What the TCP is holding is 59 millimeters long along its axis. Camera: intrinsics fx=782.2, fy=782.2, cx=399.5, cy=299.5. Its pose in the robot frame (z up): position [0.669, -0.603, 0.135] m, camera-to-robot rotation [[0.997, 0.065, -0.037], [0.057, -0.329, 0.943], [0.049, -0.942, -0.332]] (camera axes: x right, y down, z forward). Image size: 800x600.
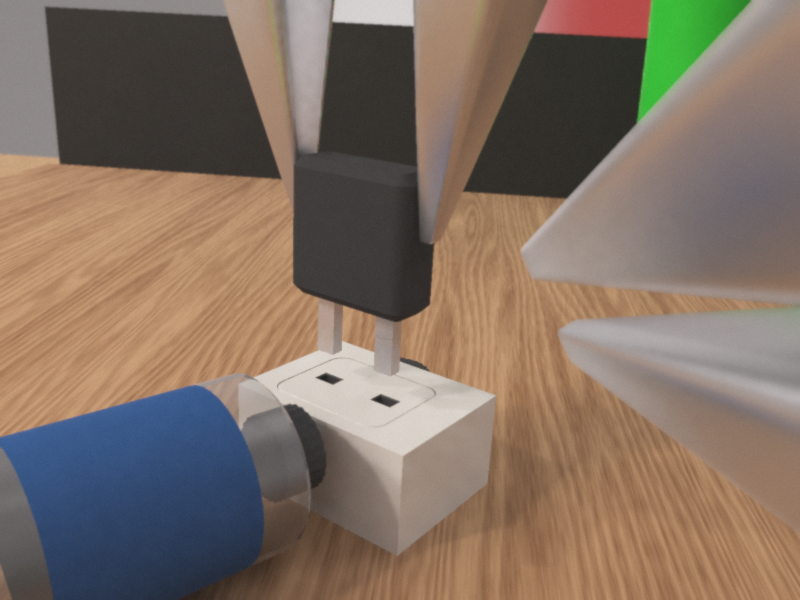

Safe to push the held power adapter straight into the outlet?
Yes. It's lined up and straight, so guide it straight in.

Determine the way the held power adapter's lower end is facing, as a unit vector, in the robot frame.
[0.00, 0.00, -1.00]

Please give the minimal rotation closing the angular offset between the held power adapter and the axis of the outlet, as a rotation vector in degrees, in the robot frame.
[0, 0, 0]

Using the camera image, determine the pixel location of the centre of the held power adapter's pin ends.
x=357, y=361

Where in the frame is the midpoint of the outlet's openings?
x=356, y=389

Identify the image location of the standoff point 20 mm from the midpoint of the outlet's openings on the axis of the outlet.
x=358, y=327

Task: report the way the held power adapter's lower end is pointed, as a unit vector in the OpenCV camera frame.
[-0.05, 0.94, 0.33]

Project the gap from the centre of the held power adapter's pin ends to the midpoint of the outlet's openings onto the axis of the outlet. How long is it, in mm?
9.1 mm

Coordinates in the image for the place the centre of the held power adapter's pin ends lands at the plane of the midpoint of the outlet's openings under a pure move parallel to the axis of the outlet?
x=356, y=389
